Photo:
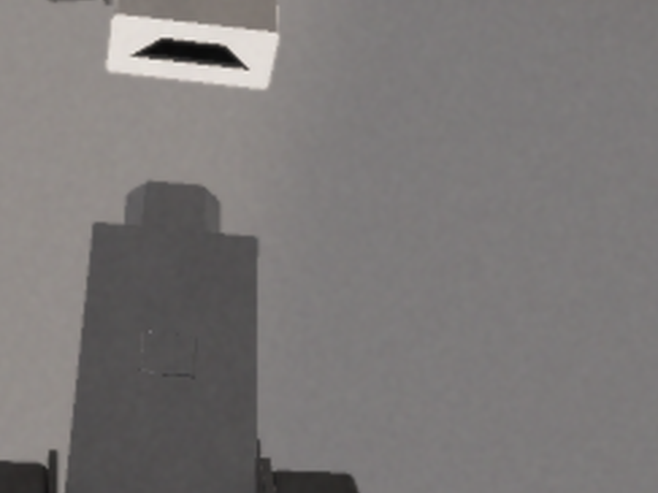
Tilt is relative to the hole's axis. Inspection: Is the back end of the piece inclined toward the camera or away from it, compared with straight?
The back end is inclined 3° away from the camera.

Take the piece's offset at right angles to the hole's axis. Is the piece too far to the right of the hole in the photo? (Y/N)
N

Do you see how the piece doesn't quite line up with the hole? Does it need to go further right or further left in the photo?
It needs to go further right.

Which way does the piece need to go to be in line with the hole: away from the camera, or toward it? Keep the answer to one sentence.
It needs to go toward the camera.
